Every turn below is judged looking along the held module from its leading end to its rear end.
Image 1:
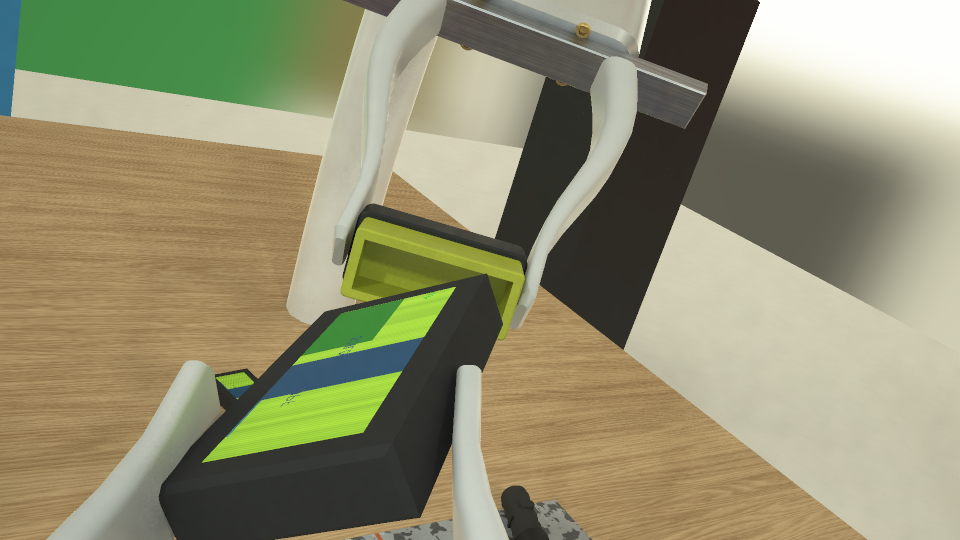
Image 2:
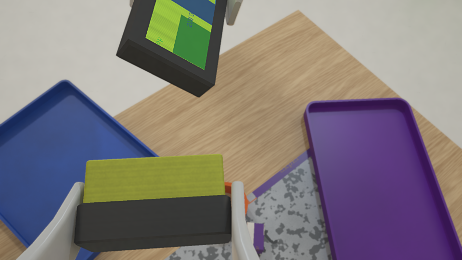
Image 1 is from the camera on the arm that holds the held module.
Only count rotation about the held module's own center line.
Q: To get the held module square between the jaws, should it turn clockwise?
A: No
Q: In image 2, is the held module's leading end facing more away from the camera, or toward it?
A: Toward
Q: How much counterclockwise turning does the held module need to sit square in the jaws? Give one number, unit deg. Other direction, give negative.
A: 18
